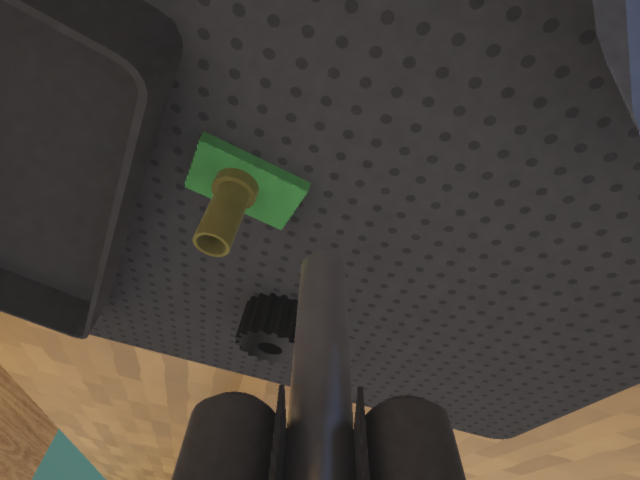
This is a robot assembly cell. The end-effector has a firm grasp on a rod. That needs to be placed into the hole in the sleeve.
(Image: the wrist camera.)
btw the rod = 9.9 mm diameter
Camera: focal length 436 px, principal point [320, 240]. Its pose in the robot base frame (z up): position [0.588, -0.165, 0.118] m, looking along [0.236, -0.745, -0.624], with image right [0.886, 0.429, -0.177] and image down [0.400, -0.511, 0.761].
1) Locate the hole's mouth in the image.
[211, 245]
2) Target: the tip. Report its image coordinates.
[323, 269]
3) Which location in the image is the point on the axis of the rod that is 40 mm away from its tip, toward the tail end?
[320, 435]
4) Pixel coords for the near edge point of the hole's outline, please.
[212, 236]
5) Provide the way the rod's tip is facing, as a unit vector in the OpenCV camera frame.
[0.02, -0.55, 0.84]
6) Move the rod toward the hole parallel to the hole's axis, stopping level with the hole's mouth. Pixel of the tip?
[341, 185]
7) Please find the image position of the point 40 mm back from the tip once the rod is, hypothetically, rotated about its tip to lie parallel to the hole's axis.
[281, 464]
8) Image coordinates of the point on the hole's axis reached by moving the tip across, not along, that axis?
[180, 316]
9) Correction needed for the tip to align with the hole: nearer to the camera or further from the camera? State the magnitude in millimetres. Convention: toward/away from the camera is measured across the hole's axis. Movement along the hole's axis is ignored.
further, 45.6 mm
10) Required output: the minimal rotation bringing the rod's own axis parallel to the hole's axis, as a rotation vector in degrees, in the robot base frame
[20, 0, 0]
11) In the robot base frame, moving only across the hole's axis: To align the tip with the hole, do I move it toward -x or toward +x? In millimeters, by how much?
-x, 23.2 mm
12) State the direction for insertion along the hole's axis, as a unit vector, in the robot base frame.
[0.00, 0.00, -1.00]
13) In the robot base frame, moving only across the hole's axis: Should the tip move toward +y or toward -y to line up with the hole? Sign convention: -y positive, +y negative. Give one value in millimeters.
49.5
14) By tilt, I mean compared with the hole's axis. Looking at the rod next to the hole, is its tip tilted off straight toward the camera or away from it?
Its tip is tilted off away from the camera.
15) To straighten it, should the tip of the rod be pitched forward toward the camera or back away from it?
The tip should be pitched forward toward the camera.
